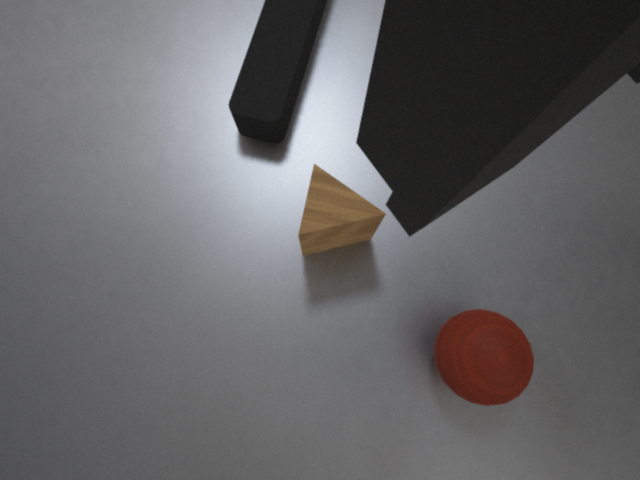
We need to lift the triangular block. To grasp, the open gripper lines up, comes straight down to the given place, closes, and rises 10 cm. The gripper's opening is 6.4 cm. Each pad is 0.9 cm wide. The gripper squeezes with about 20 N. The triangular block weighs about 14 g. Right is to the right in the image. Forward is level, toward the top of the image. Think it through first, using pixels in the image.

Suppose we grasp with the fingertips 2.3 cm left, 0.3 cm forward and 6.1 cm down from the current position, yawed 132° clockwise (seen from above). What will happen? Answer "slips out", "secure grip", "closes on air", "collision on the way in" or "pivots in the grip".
Open fingertips: (379, 282) and (394, 131)
Their height above the table: 4.7 cm
Way in: clear.
Between the pads: nothing. They close 0.3 cm short of it.
Answer: closes on air
